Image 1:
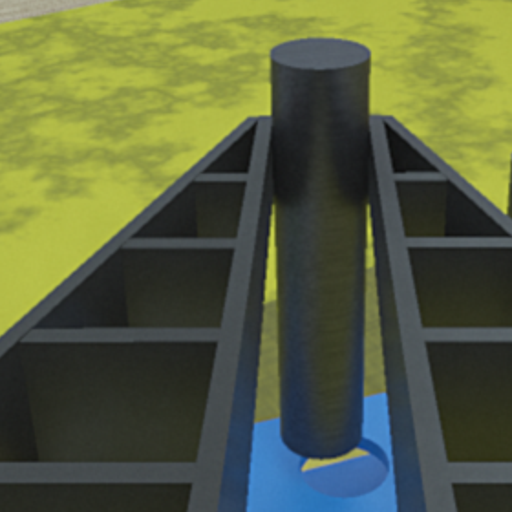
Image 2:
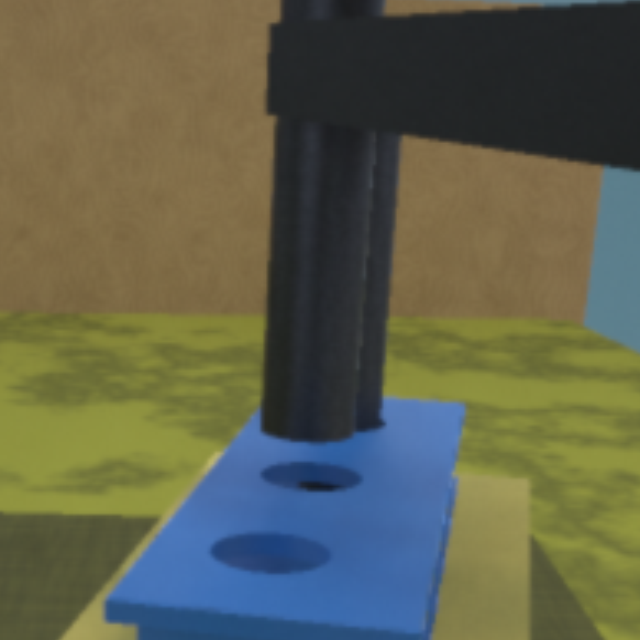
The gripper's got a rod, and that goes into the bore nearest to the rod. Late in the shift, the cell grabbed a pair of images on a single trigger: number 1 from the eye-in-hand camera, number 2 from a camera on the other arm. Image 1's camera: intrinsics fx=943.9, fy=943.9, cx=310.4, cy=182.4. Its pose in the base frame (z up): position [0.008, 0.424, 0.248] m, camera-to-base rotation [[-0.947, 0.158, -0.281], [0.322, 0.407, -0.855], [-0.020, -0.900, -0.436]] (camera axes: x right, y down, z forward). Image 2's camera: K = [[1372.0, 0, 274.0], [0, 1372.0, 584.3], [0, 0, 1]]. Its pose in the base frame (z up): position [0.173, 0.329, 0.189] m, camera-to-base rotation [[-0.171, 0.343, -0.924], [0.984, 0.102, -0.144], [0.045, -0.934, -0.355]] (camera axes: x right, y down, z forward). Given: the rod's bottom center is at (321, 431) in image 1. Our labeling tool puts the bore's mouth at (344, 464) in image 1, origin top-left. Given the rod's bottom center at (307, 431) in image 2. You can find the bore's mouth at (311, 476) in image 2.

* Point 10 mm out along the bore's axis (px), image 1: (343, 420)
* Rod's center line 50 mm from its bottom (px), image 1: (320, 175)
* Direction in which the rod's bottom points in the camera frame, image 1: [0.01, 0.90, 0.44]
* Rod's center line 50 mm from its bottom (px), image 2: (327, 90)
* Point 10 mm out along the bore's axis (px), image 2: (315, 415)
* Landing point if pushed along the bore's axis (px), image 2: (304, 482)
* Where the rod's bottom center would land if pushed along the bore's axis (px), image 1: (322, 467)

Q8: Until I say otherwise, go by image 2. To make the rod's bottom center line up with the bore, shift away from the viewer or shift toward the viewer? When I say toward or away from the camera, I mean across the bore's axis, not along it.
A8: Away

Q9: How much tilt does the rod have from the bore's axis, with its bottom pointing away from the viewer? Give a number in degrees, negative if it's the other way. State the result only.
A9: -0.6

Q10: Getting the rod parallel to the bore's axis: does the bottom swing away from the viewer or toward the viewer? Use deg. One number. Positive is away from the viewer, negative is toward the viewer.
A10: 0.6

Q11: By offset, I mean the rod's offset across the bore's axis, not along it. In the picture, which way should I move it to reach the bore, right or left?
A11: right

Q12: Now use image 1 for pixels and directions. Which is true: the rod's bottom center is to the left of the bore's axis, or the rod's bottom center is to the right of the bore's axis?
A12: Left

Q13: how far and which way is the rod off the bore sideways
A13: 4.0 mm left
